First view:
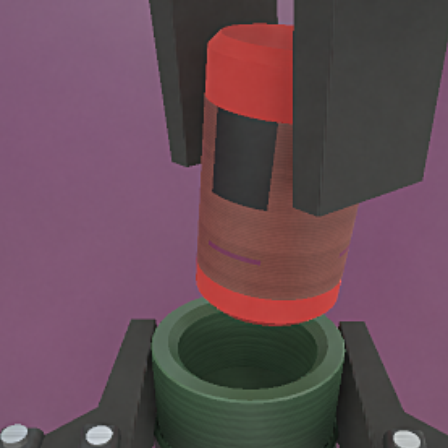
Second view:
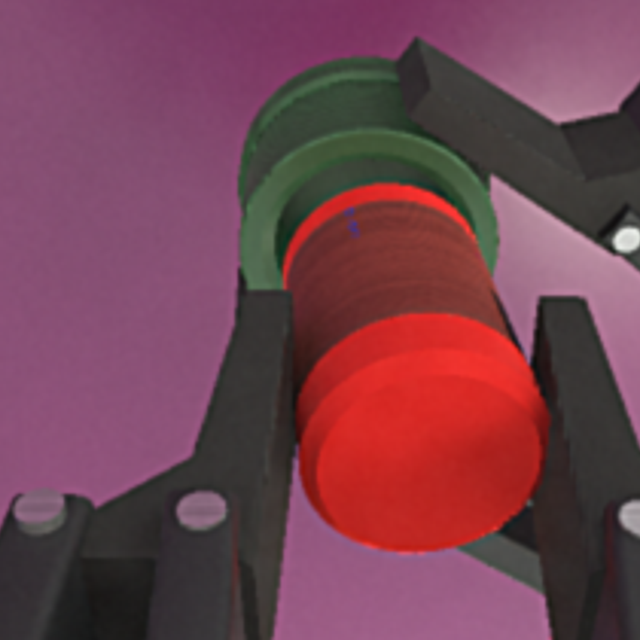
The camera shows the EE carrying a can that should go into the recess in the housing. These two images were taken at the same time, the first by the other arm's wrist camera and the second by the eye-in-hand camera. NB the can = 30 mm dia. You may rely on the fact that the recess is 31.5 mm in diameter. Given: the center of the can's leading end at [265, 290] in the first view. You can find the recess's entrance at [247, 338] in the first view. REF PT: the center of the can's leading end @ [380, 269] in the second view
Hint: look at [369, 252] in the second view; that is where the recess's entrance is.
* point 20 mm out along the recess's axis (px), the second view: [375, 319]
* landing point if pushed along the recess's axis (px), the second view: [377, 232]
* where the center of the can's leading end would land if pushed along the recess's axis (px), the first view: [263, 335]
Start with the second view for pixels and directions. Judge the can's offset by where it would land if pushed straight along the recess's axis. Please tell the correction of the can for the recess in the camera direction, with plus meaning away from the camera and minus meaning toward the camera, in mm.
+3.5 mm
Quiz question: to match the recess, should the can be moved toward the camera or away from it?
Away from it
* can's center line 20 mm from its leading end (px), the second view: [397, 338]
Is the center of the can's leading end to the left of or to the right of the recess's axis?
right
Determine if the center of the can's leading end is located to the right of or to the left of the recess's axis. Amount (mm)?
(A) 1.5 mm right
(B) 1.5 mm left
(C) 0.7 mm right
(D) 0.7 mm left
A
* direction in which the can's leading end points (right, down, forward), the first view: [-0.07, 0.80, 0.59]
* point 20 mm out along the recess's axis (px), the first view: [249, 257]
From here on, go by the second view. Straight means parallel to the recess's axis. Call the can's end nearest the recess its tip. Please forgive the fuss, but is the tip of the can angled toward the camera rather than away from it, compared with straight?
No
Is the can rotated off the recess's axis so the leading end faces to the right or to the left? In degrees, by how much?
4 degrees left
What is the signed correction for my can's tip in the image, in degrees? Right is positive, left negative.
4°
